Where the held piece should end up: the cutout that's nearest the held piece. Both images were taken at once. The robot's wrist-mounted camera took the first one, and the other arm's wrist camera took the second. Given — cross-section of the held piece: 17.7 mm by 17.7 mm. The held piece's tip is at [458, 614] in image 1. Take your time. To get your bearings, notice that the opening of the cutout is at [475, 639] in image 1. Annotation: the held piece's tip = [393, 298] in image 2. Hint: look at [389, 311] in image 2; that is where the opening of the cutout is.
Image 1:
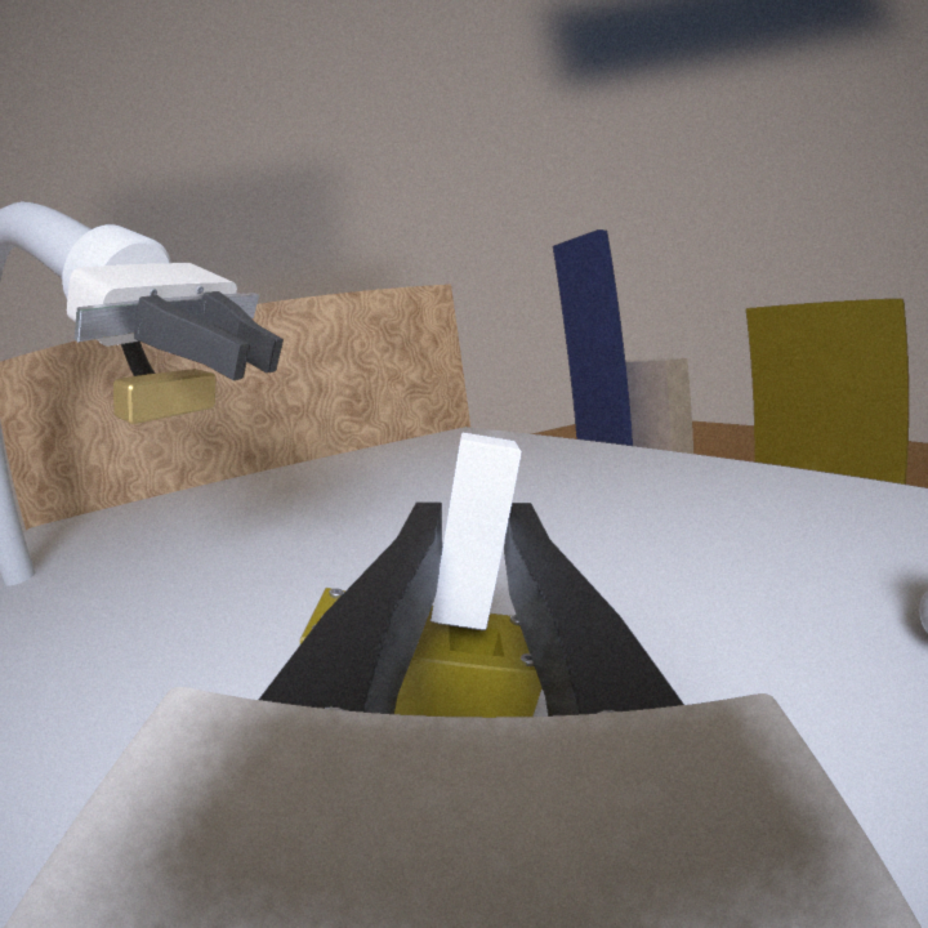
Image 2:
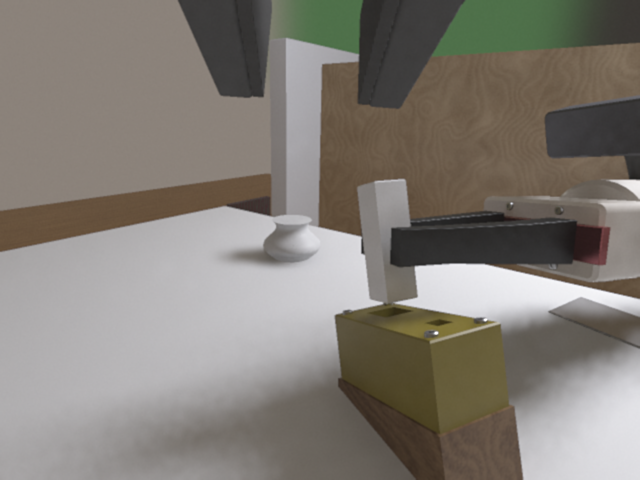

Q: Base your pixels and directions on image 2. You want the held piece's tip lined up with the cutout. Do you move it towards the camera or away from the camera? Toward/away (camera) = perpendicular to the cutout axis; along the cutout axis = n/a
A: Away
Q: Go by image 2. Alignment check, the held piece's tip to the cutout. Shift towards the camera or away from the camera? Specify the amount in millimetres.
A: 7.0 mm away
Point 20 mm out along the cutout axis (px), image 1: [486, 588]
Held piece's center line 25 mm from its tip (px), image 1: [471, 546]
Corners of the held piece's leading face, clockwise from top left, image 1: [436, 599], [482, 606], [483, 629], [432, 621]
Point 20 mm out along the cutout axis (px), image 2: [385, 274]
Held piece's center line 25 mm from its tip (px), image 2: [388, 250]
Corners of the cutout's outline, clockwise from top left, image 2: [366, 313], [393, 306], [414, 310], [385, 317]
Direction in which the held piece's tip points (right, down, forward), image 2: [0.11, 0.99, 0.03]
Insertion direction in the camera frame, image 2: [0.12, 0.99, 0.02]
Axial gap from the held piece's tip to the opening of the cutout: 8.1 mm
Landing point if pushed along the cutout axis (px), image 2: [395, 314]
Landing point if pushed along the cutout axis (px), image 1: [454, 634]
